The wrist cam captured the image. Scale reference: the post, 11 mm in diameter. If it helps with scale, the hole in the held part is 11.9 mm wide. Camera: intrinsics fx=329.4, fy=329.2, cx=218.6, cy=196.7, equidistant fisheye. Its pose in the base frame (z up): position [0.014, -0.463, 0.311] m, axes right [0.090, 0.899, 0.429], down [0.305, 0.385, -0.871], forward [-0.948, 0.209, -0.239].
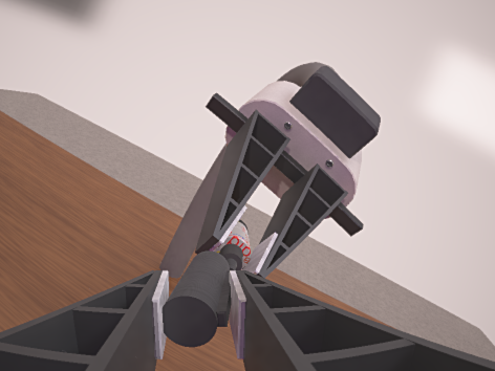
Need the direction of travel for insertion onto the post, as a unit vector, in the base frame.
[-0.97, 0.22, -0.12]

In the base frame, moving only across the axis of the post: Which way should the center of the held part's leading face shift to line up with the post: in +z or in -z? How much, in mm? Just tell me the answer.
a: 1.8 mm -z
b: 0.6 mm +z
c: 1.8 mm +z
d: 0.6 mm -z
c

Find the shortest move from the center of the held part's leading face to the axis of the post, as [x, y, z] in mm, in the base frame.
[1.4, 7.5, 1.8]

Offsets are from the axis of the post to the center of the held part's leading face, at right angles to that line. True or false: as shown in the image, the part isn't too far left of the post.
False

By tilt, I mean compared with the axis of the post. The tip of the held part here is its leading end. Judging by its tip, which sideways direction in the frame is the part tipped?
Right
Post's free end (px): (229, 271)
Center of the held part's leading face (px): (209, 269)
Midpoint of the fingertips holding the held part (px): (199, 295)
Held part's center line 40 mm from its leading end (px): (190, 317)
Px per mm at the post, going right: 2.6
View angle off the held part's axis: 20.3°
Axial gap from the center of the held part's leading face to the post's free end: 3.0 mm
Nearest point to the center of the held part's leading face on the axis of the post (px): (229, 274)
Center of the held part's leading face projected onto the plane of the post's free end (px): (210, 267)
